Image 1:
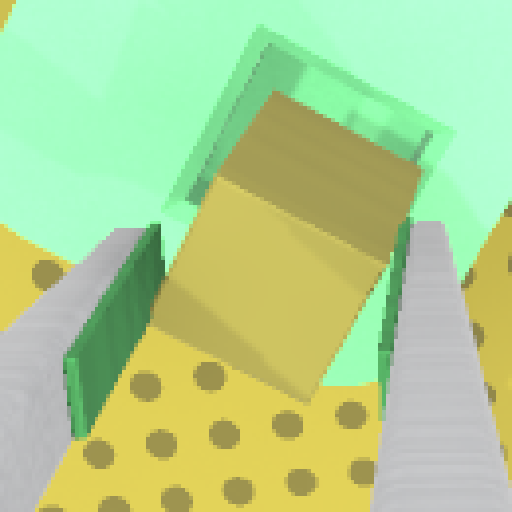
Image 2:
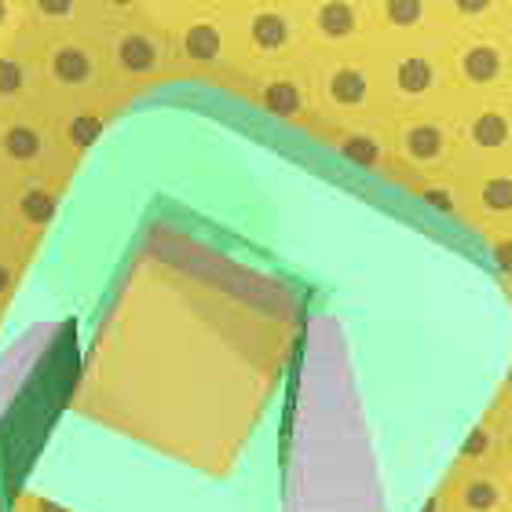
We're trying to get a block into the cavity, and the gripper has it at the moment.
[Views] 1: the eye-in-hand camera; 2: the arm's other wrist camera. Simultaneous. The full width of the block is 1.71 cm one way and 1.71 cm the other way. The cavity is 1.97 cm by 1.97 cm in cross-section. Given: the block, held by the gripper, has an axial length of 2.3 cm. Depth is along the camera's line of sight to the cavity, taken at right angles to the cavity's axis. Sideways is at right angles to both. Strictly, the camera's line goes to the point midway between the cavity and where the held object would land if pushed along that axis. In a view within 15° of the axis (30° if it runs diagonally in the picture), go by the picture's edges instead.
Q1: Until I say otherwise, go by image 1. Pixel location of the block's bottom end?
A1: [315, 194]
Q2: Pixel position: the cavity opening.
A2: [307, 171]
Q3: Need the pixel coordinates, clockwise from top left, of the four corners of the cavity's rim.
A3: [265, 45], [434, 137], [346, 290], [182, 205]
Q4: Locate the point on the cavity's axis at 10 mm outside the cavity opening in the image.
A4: [296, 200]
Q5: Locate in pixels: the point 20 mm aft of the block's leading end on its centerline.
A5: [269, 281]
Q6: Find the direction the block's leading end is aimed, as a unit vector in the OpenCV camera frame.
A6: [0.12, -0.45, 0.89]
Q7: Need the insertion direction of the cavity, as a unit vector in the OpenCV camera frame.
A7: [0.01, -0.35, 0.94]
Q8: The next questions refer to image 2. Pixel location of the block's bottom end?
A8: [187, 320]
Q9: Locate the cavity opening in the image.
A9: [201, 323]
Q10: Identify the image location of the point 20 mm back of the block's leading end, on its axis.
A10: [184, 363]
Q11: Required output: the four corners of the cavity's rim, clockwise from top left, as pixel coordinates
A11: [163, 209], [317, 292], [237, 430], [87, 353]
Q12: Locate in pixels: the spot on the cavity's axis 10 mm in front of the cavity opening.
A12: [190, 353]
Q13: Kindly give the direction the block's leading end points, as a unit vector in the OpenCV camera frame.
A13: [-0.11, -0.24, 0.96]
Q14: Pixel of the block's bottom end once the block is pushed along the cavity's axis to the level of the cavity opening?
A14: [191, 311]
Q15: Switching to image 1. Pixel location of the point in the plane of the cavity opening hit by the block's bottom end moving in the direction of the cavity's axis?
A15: [318, 185]
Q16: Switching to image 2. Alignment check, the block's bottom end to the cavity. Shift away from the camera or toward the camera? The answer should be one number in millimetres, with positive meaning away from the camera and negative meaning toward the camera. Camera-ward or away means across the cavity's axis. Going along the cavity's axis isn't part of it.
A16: 1
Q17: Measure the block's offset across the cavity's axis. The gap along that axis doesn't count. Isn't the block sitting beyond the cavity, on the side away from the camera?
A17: No
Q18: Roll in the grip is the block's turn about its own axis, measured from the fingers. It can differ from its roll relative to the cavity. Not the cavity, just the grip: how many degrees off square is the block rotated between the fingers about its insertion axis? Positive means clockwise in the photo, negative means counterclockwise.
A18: 29°
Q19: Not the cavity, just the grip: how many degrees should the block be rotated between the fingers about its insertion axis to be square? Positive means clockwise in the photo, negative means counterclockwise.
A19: -29°
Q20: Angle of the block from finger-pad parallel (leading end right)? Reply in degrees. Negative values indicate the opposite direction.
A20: -7
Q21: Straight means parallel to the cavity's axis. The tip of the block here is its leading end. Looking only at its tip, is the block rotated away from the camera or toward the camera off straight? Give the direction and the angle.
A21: Away from the camera, 8°
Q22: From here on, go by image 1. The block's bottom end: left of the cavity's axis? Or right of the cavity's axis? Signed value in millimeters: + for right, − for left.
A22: 2
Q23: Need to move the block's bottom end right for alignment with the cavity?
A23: No
